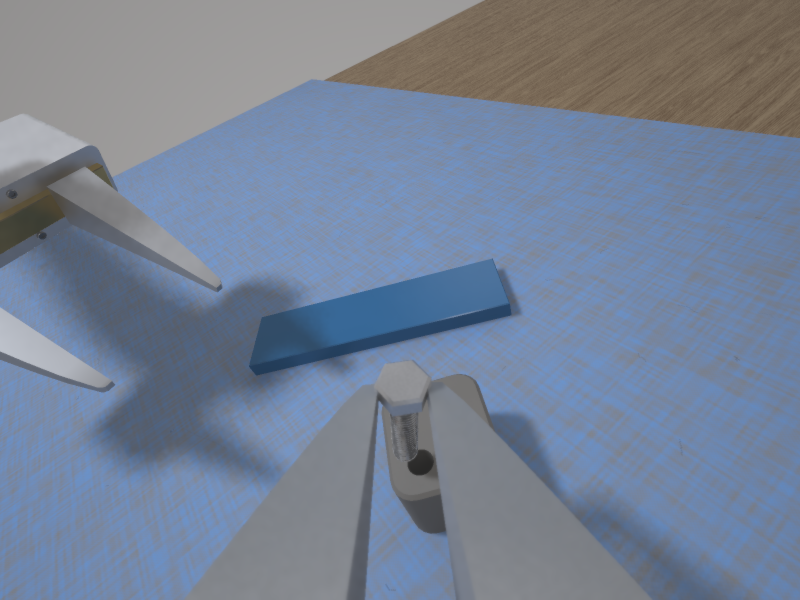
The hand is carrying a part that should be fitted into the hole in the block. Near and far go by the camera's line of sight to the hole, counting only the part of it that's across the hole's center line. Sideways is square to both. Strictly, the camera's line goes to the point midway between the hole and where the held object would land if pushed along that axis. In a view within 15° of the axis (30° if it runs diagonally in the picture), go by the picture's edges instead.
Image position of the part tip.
[405, 450]

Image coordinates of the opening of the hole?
[420, 462]

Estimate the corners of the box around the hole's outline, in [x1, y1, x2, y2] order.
[407, 449, 433, 475]

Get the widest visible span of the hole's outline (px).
28

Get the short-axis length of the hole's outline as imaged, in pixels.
25

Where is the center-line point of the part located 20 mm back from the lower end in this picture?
[404, 426]

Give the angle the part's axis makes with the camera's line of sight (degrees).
24

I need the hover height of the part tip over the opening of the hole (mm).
12.7

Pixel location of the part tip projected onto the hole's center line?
[412, 447]

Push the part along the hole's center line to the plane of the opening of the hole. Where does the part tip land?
[413, 465]

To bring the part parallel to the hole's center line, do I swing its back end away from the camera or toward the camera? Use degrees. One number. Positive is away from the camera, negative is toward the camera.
10

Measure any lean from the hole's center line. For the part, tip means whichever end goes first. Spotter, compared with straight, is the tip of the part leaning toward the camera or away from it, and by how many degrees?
Away from the camera, 10°

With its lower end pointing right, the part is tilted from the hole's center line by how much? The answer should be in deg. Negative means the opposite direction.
-11

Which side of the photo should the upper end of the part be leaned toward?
The left.

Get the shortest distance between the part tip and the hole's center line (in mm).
3.1

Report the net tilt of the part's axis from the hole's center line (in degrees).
15
